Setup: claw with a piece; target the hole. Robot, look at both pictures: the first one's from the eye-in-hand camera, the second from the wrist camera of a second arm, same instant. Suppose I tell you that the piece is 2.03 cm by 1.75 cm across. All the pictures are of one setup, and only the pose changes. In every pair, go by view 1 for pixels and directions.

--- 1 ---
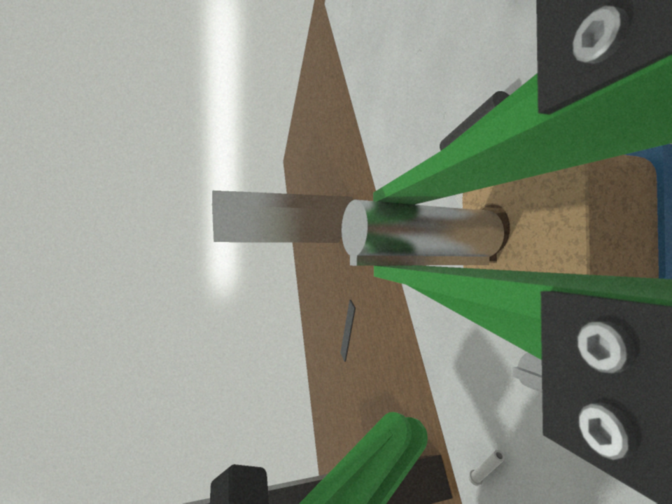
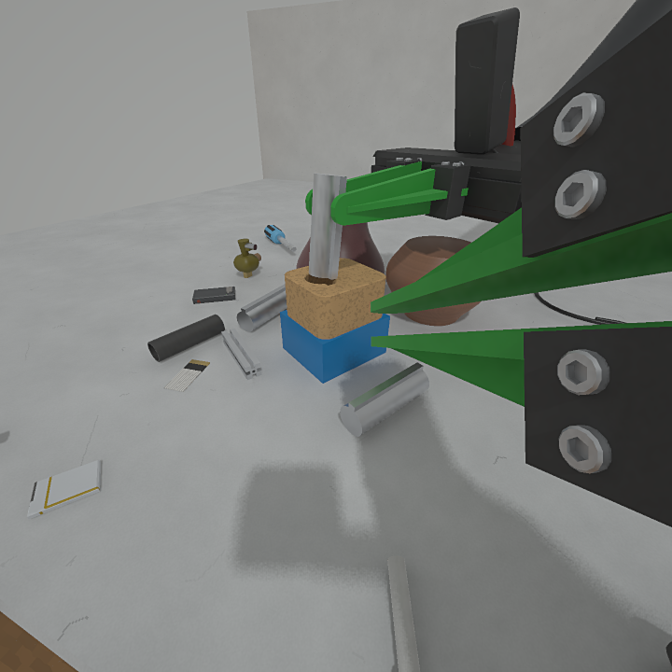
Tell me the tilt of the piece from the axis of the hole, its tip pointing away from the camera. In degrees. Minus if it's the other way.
6.2
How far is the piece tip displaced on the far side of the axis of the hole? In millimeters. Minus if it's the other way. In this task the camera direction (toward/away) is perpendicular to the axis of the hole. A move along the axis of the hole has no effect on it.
-0.8
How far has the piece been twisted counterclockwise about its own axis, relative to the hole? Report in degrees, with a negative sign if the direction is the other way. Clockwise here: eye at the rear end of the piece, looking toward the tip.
0.0
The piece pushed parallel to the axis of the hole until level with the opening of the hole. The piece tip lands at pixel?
(491, 234)

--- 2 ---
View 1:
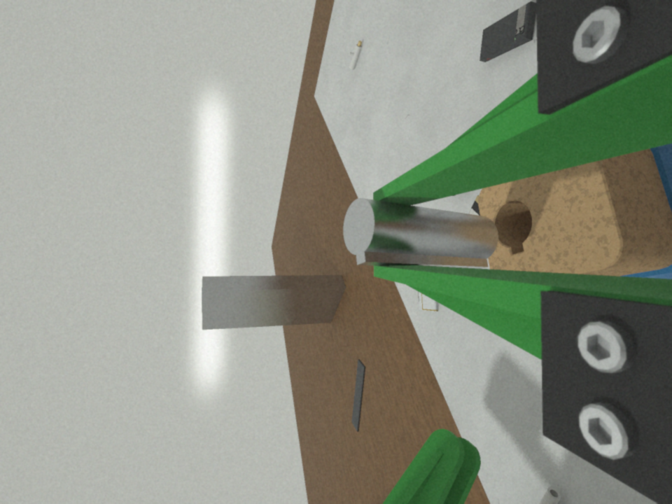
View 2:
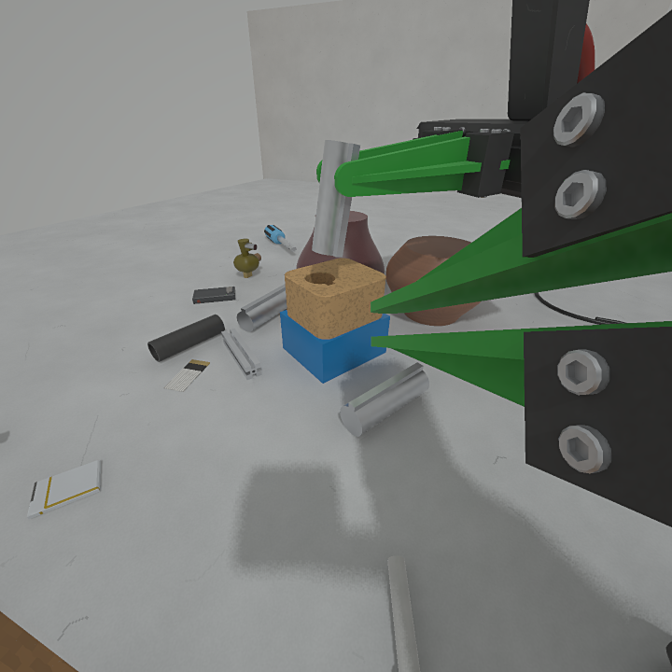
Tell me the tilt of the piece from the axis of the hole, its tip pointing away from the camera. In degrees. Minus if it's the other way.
9.4
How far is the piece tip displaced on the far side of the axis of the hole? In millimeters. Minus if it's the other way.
-2.4
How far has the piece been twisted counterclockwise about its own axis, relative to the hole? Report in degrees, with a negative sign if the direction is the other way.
-0.1
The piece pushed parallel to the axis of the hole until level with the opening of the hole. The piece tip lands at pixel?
(514, 239)

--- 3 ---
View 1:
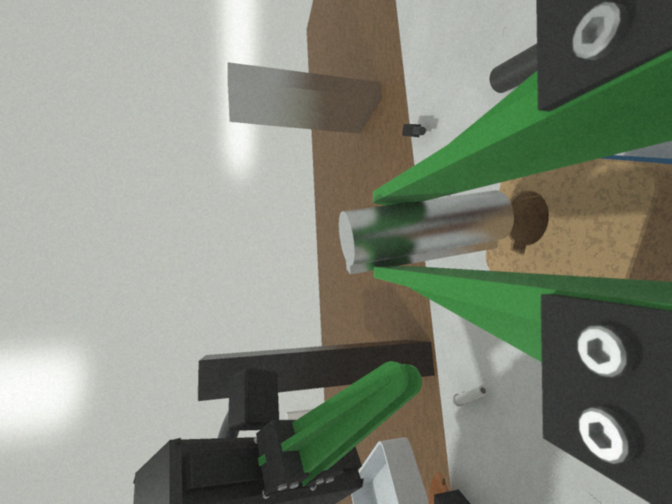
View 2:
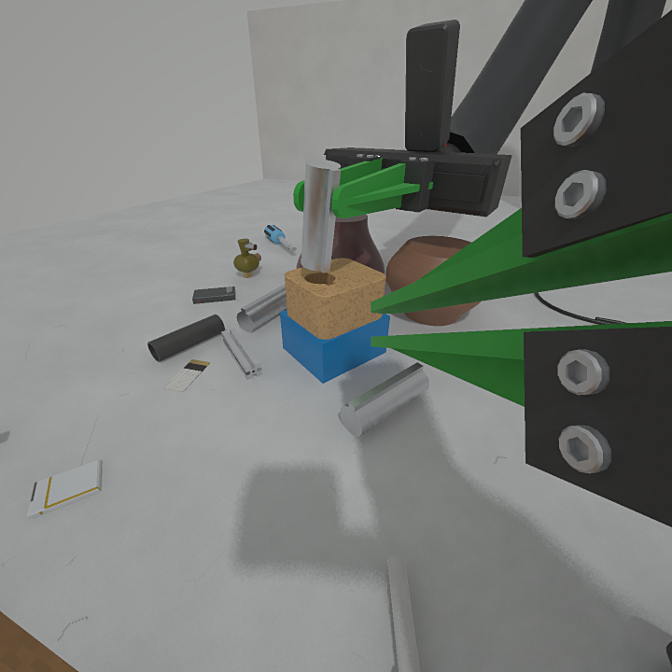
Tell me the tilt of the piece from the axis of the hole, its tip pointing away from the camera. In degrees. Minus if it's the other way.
-2.4
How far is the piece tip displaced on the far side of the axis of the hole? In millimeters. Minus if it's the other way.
3.0
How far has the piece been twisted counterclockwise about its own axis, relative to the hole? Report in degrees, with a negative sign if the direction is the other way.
-1.2
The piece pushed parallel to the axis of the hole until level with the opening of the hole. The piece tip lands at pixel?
(518, 215)

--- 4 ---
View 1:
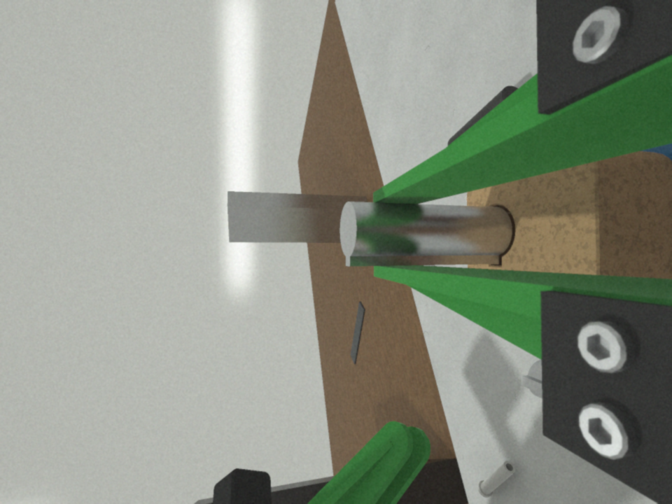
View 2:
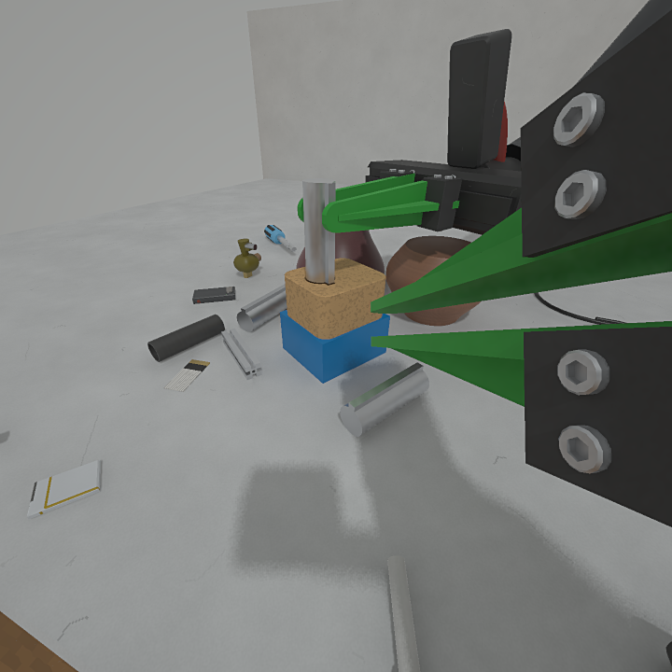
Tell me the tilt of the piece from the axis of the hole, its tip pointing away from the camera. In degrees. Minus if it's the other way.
0.0
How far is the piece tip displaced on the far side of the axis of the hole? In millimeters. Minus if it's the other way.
0.0
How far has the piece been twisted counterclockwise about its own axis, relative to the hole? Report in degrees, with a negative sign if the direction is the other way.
0.0
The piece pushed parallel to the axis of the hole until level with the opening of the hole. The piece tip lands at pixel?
(494, 231)
